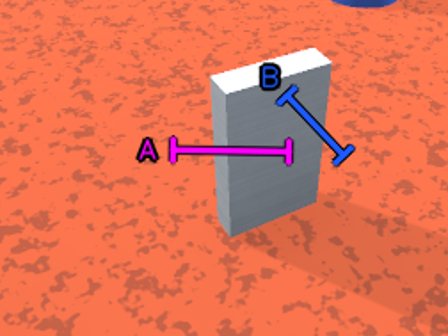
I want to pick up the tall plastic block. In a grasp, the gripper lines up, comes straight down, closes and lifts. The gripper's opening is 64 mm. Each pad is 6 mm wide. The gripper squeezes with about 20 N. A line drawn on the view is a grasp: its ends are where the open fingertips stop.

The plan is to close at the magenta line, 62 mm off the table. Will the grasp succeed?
No
